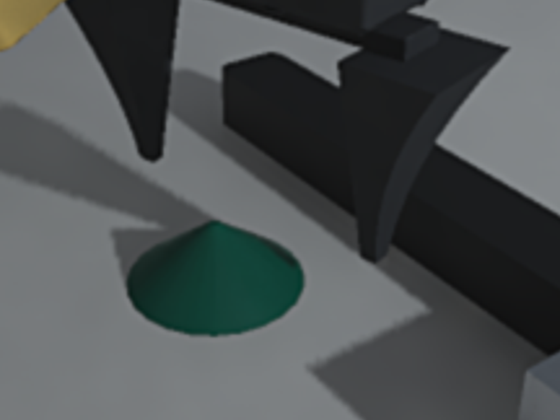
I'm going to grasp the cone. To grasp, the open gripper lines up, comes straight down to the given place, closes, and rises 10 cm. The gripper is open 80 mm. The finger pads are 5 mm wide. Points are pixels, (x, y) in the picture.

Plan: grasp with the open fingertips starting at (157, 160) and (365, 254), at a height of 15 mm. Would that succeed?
No.
